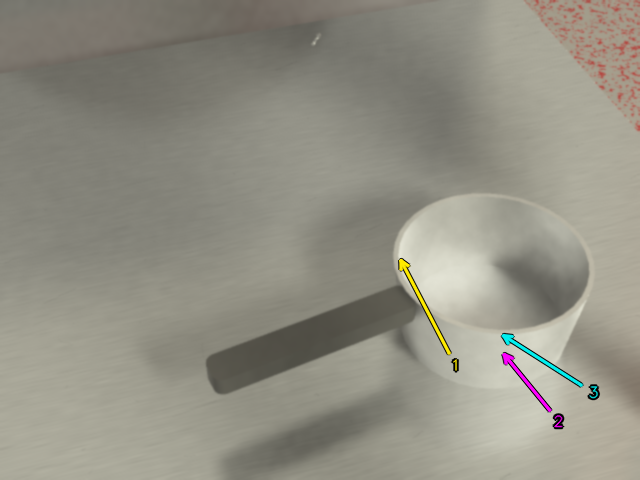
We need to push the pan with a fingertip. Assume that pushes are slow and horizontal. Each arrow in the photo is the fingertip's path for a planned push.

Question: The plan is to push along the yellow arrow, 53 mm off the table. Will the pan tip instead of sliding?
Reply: No.

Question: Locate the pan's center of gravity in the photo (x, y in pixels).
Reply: (475, 303)
